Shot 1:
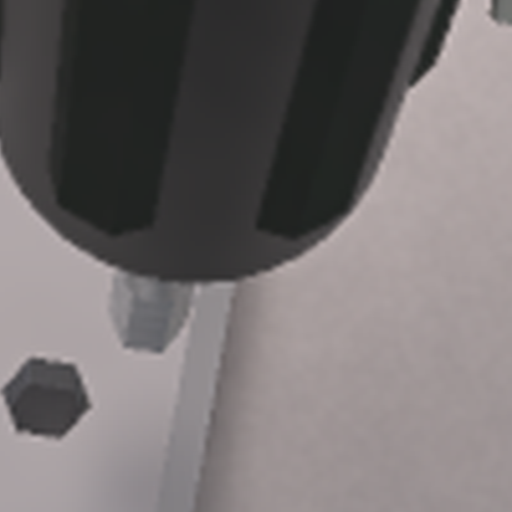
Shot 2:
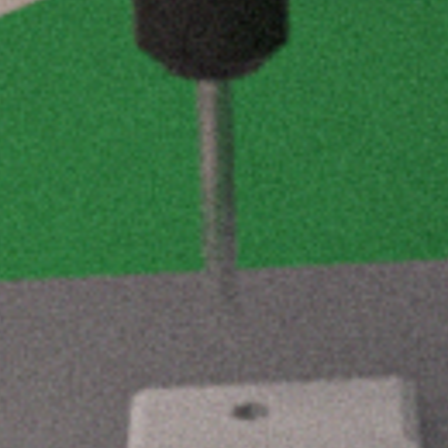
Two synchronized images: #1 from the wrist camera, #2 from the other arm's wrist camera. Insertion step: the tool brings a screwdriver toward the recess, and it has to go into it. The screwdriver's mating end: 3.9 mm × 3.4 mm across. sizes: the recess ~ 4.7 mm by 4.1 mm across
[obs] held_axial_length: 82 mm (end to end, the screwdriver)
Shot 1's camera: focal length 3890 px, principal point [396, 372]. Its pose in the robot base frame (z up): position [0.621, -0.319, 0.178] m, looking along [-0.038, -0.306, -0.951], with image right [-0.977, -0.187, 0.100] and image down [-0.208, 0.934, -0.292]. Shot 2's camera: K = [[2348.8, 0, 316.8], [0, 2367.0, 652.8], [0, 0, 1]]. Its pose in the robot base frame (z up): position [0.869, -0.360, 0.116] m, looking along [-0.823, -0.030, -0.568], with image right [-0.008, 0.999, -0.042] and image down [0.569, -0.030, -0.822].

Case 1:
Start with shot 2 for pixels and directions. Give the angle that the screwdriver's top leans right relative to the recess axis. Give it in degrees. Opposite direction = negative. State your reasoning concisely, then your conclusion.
Tip at [222, 336]
30 mm back along its center line: [213, 81]
If it were straight, that would be at [204, 84]
The difference has a component of 9.2 px right
At about 9.3 px/mm, that's 9.2 / 9.3 = 1.0 mm
Its top leans asin(1.0 / 30) = 2° that way, so its tip points left
Answer: 2
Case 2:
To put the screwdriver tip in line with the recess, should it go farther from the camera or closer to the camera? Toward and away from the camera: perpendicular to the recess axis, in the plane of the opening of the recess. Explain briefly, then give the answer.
Shot 2: tip at [222, 336], recess at [250, 411]
Shot 1: tip at [147, 319], recess at [46, 398]
Let g be the gap along the axis, d the offset away from shot 2's camera, and s the offset to the right in shot 2
s ≈ -2.6 mm
In shot 2 it looks 8.7 mm out along the axis: 0.88 g + 0.48 d = 8.7
In shot 1 it looks 4.8 mm across the axis (right is positive): 1.0 d - 0.1 s = 4.8
Solving: g = 7.4 mm, d = 4.5 mm
Answer: closer
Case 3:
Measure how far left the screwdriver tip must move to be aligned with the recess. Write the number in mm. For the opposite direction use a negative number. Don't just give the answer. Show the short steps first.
Tip at [222, 336], recess at [250, 411]
Gap along the axis ≈ 7.4 mm
Pushed straight in, it lands at [226, 394]
Its miss has a component of 22.5 px left
Scale that way ≈ 8.64 px/mm
Offset = 22.5 / 8.64 = 2.6 mm
Answer: -2.6
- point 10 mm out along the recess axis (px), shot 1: [49, 339]
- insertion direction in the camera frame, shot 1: [-0.10, 0.29, 0.95]
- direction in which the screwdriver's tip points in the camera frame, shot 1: [-0.11, 0.26, 0.96]
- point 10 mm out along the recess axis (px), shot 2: [245, 332]
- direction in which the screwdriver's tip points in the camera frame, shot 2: [0.01, 0.83, 0.55]
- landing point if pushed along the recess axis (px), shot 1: [141, 362]
